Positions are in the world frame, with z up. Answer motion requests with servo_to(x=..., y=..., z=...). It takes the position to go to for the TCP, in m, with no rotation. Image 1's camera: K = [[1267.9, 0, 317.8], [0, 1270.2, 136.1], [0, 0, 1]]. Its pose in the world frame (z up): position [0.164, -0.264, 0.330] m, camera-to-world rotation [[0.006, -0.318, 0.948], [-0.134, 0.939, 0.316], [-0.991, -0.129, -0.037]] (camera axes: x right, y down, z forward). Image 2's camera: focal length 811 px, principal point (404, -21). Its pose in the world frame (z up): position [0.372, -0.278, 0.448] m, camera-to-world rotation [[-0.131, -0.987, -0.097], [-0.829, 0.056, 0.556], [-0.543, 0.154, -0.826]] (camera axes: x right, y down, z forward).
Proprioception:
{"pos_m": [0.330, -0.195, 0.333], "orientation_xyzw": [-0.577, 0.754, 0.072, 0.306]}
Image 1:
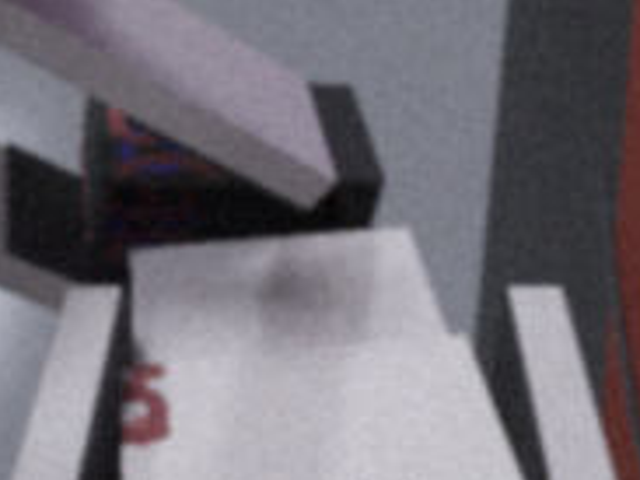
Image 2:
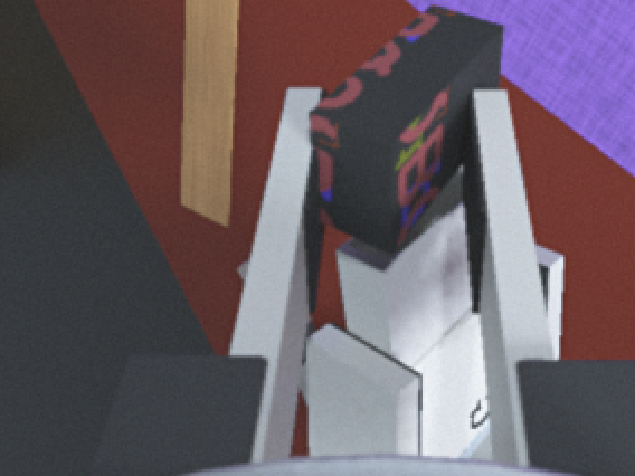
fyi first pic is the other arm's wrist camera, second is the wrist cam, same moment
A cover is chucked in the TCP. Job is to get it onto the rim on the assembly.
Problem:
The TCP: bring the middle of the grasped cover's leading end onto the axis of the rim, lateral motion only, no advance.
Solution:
servo_to(x=0.331, y=-0.194, z=0.330)
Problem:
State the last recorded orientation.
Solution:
[-0.577, 0.754, 0.072, 0.306]
